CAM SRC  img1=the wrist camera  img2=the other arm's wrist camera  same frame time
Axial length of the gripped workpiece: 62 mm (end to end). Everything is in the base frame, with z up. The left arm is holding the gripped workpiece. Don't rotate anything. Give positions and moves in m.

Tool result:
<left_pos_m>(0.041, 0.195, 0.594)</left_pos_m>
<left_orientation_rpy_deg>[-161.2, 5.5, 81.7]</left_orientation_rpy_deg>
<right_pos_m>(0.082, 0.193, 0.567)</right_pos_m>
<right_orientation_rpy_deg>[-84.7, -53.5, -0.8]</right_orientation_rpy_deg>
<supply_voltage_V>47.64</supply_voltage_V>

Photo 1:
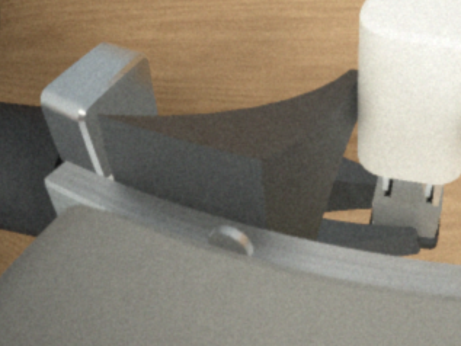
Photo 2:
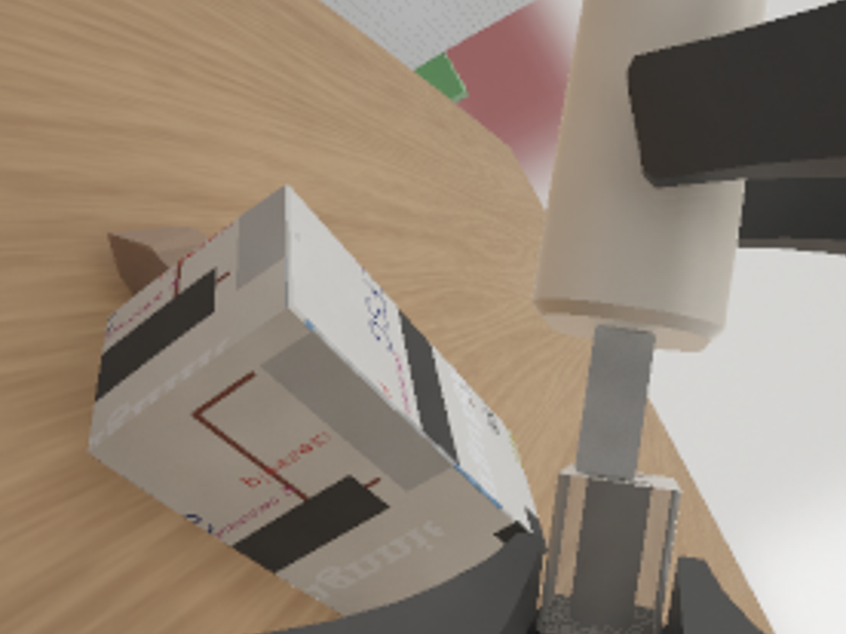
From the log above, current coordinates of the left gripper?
(0.041, 0.195, 0.594)
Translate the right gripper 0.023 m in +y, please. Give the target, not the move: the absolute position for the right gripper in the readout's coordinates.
(0.082, 0.216, 0.567)
